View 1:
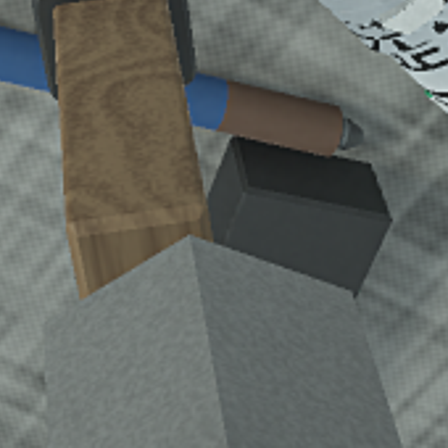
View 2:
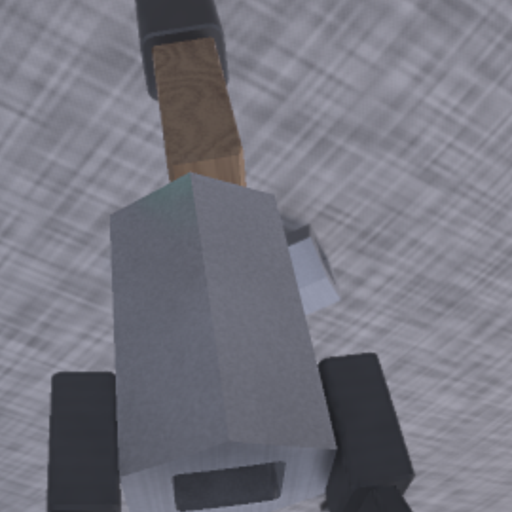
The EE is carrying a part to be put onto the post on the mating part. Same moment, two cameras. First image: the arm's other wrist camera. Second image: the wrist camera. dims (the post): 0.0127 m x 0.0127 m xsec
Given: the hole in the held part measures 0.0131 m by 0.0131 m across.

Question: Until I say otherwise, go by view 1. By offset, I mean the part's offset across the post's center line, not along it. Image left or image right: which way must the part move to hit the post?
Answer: Image left
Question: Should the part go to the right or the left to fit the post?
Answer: It should go to the left.
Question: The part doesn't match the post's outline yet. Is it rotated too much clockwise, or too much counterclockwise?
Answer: It's rotated too much clockwise.
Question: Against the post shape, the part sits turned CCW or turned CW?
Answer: CW
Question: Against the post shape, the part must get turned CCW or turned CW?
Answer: CCW
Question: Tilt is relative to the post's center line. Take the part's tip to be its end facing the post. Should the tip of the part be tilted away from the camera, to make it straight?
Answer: No
